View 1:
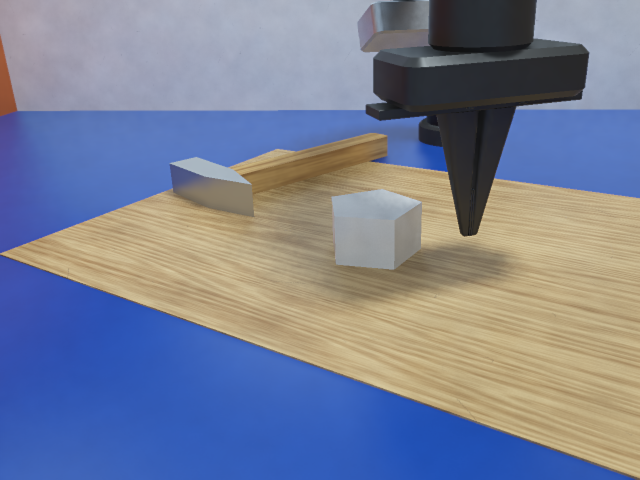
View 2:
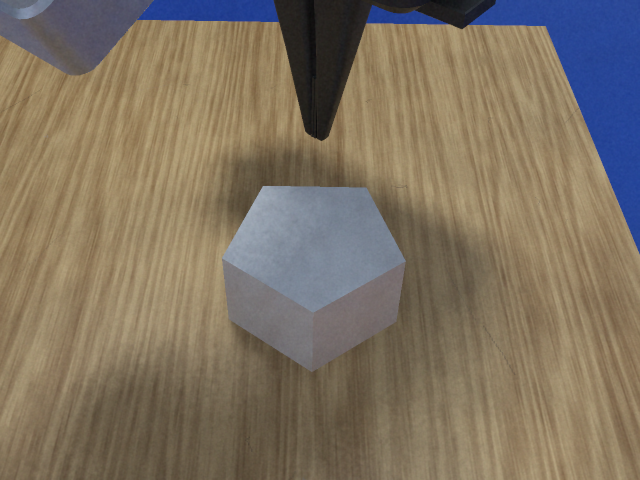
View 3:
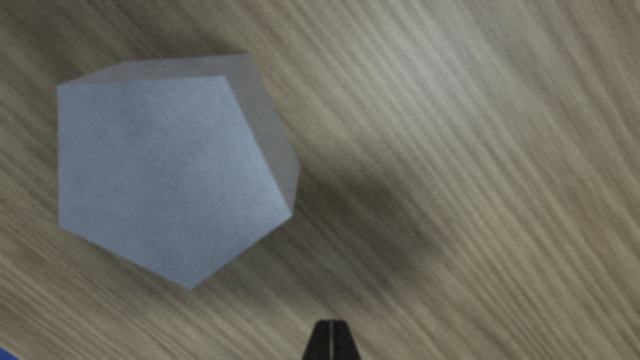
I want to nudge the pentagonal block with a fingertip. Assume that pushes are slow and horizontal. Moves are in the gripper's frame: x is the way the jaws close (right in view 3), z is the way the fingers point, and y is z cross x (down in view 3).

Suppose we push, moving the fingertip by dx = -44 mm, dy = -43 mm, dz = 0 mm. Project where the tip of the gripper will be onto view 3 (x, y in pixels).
[184, 213]

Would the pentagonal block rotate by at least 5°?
Yes.

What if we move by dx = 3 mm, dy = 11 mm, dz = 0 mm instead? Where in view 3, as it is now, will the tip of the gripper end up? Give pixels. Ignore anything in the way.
[341, 348]

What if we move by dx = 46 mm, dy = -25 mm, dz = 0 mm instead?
[479, 264]

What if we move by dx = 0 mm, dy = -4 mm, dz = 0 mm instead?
[331, 314]
